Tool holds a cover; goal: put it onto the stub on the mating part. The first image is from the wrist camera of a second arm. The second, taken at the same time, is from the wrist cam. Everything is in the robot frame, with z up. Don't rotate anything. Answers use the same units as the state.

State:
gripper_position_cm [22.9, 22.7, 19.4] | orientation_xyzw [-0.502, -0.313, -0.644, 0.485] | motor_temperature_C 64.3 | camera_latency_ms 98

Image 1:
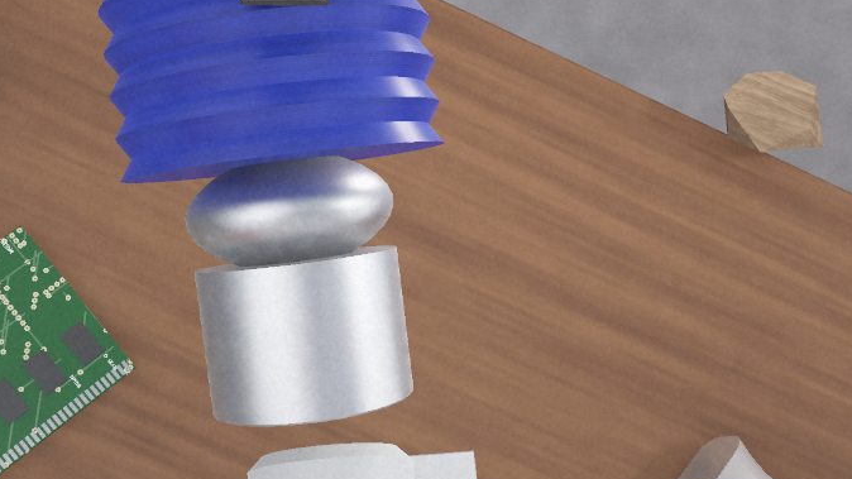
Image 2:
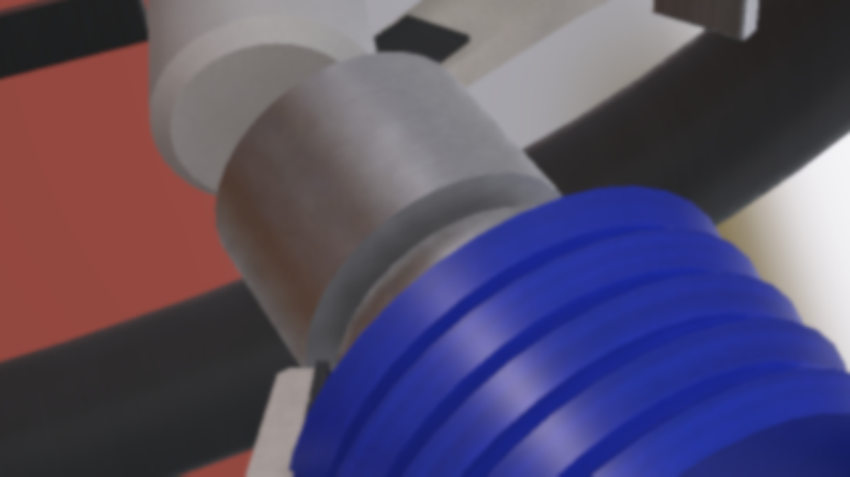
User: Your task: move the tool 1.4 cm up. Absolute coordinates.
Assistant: [22.9, 22.7, 20.8]

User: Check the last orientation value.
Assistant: [-0.502, -0.313, -0.644, 0.485]
